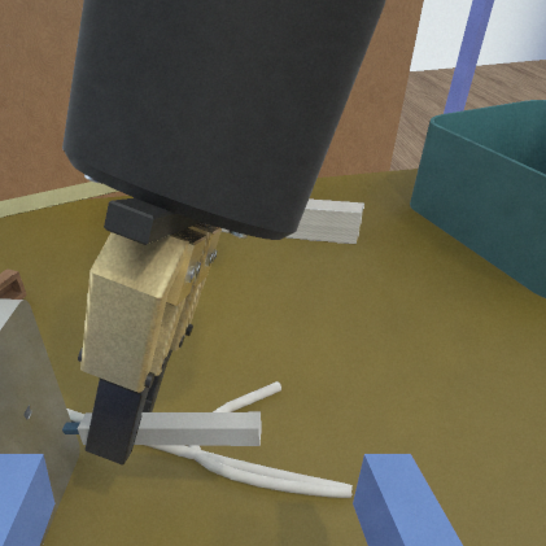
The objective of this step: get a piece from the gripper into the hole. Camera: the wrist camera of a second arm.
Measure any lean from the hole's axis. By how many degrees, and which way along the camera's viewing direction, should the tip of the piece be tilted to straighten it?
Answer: 3° toward the camera
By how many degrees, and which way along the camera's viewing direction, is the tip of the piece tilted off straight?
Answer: 3° away from the camera
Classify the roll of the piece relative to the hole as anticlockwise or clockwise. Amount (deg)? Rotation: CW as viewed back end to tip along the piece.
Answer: Hard to tell from this view: probably between 32° clockwise and 15° anticlockwise. I'd look again from closer, or from another side.
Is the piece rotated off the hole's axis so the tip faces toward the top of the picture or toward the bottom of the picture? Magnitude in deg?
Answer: down, 3°
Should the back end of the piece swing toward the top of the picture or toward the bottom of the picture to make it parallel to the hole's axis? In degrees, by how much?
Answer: down, 3°
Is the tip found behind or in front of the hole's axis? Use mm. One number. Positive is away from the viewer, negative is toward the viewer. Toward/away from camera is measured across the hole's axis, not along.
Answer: 1.9
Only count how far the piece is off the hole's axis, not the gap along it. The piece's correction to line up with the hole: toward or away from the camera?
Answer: Toward
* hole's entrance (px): x=28, y=412
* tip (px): x=65, y=428
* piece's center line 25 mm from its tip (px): x=128, y=428
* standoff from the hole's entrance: 14.0 mm
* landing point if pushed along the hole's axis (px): x=30, y=426
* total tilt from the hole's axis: 5°
